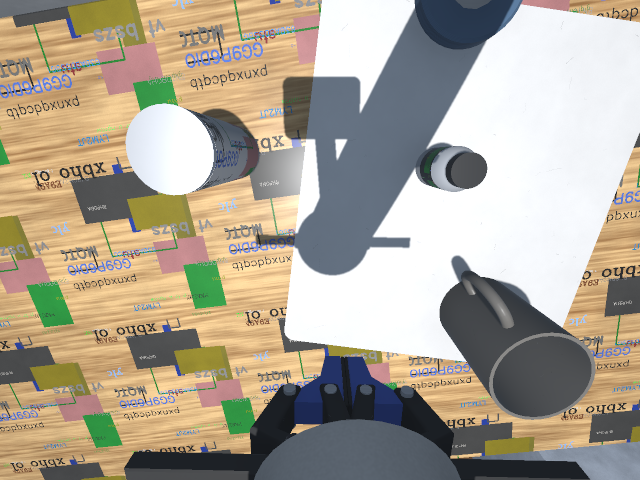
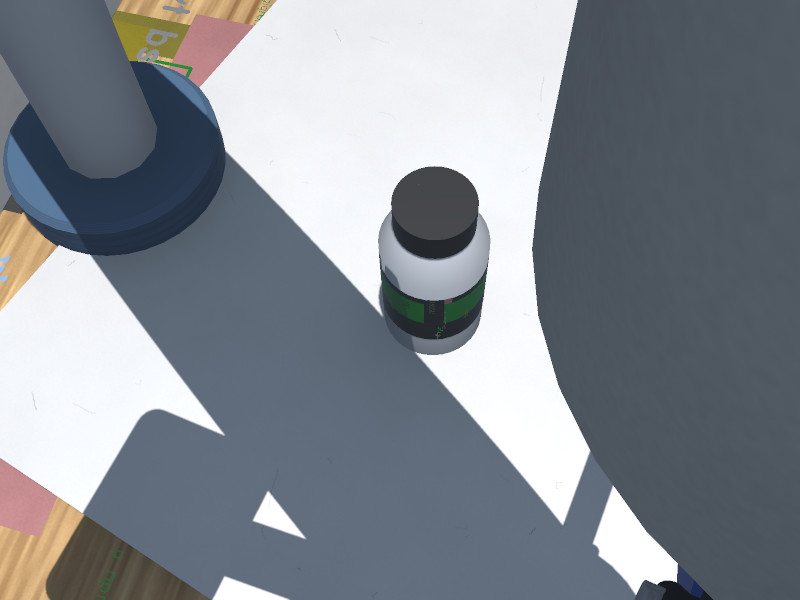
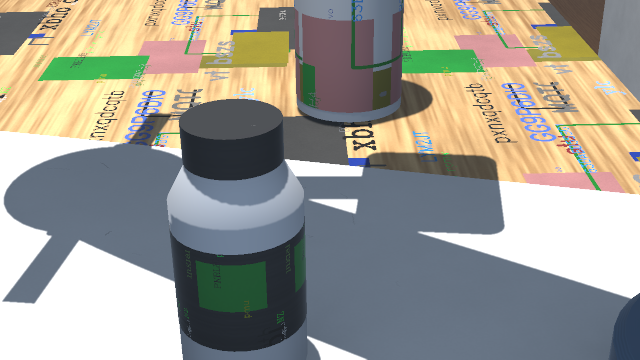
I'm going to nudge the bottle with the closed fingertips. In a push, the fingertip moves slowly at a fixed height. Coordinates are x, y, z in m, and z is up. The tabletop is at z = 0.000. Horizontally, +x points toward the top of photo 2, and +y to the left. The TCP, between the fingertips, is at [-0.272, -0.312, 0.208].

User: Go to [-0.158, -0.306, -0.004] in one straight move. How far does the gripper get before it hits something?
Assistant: About 0.207 m
